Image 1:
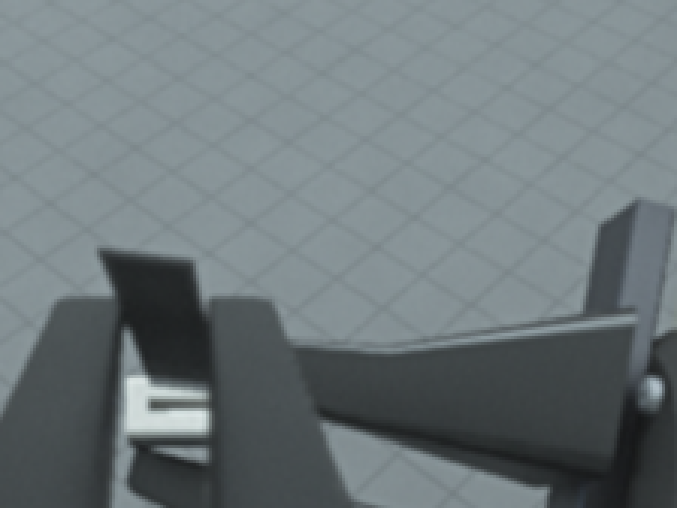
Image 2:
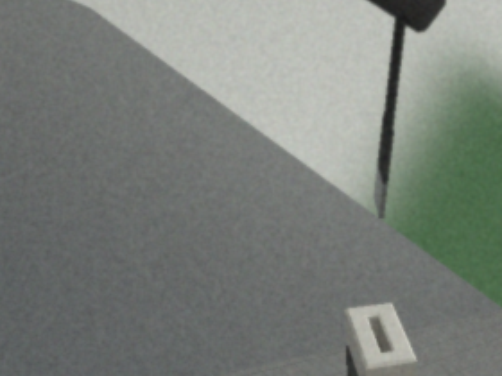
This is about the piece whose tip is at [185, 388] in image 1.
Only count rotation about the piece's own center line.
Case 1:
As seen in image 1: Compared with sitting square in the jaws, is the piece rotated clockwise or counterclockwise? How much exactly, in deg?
clockwise, 9°
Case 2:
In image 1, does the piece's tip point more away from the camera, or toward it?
away
